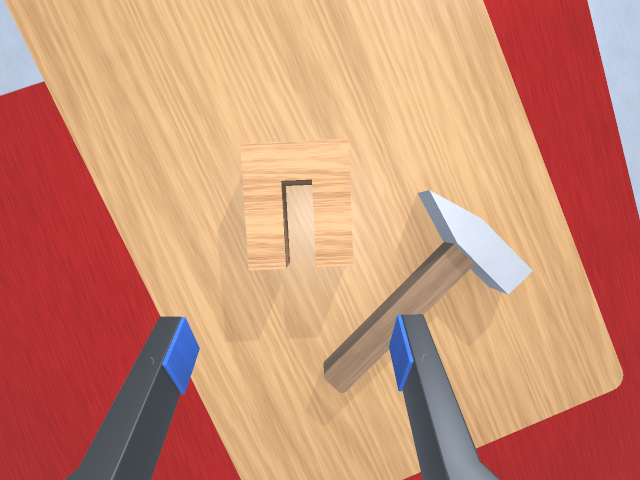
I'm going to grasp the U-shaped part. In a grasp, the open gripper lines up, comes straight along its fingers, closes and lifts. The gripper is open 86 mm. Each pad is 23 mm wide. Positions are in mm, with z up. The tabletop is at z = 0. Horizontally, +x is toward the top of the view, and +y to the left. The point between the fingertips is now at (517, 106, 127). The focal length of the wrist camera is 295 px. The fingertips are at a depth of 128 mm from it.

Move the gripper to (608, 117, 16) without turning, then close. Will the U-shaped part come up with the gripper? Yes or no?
No
